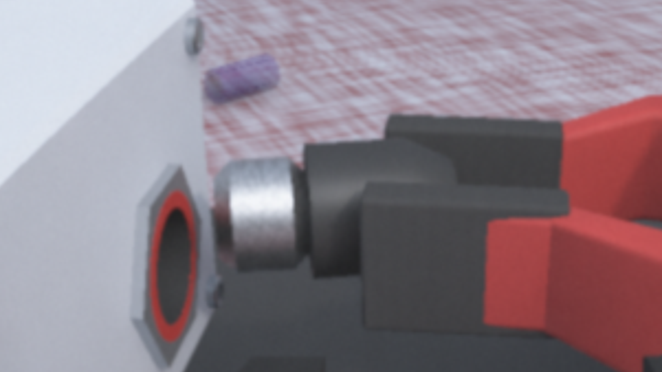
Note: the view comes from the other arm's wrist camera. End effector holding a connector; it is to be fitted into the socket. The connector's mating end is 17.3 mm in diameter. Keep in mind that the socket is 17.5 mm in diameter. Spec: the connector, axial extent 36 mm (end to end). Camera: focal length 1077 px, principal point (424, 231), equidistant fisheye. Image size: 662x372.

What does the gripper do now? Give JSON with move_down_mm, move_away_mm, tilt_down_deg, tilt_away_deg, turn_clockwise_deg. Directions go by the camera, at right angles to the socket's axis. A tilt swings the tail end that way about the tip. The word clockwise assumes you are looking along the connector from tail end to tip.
{"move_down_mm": 7.5, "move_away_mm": -6.0, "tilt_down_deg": 7, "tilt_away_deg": -13, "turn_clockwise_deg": 0}
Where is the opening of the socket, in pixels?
(174, 266)
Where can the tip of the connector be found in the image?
(216, 217)
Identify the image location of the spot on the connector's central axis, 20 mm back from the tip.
(347, 208)
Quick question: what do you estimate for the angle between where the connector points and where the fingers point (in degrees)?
15°
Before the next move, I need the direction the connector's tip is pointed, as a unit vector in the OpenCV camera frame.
[-0.99, 0.07, -0.15]
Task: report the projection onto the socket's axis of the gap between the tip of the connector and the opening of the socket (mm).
4.4 mm
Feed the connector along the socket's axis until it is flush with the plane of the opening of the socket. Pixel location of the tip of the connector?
(188, 216)
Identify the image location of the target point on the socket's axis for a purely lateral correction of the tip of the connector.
(203, 267)
